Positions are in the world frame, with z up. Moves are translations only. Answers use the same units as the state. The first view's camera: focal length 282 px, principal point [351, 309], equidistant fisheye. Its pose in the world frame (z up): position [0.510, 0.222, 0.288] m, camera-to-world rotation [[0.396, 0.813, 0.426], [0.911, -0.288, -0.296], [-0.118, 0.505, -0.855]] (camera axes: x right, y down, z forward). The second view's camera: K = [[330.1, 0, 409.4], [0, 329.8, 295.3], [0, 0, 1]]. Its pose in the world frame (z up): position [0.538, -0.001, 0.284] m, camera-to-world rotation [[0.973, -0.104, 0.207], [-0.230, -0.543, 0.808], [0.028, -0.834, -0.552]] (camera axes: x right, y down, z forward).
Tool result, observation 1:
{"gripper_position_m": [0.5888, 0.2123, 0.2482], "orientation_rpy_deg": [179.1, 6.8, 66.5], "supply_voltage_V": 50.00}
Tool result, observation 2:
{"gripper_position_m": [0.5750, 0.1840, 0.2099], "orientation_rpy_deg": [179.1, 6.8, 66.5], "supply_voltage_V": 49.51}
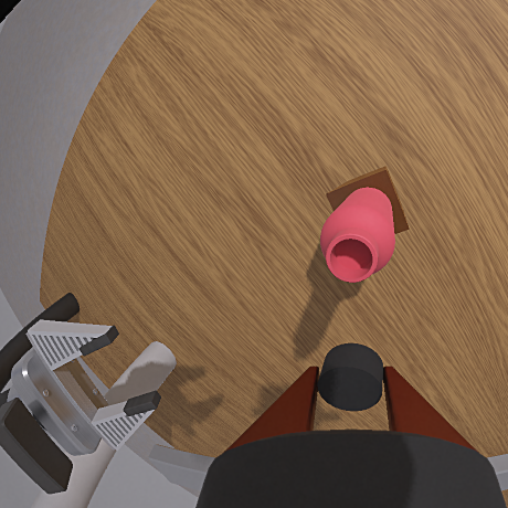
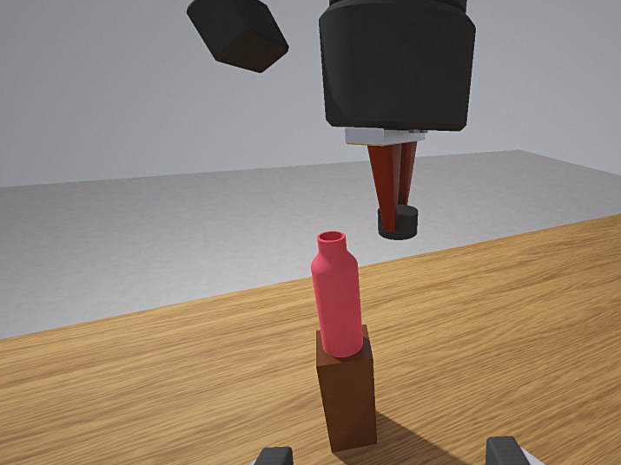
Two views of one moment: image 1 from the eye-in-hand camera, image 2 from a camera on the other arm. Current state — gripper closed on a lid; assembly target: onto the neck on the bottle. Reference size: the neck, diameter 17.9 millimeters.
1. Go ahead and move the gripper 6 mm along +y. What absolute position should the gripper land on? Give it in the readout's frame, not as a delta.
[0.5750, 0.1900, 0.2099]
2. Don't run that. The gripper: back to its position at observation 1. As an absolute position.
[0.5888, 0.2123, 0.2482]
